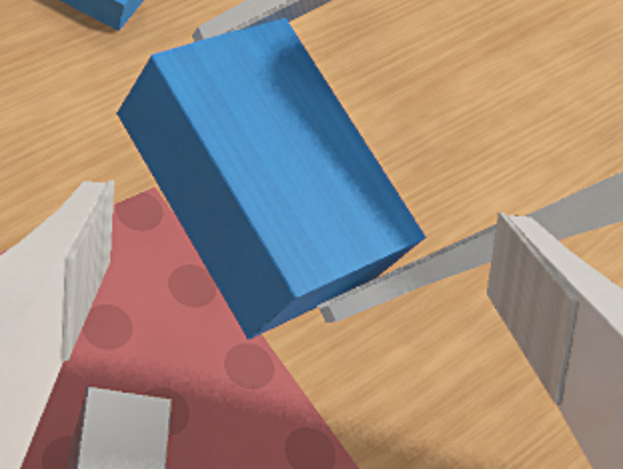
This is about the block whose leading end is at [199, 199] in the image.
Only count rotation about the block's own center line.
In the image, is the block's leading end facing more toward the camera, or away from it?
toward
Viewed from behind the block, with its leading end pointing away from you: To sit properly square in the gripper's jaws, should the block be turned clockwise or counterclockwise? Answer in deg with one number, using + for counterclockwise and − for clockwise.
9
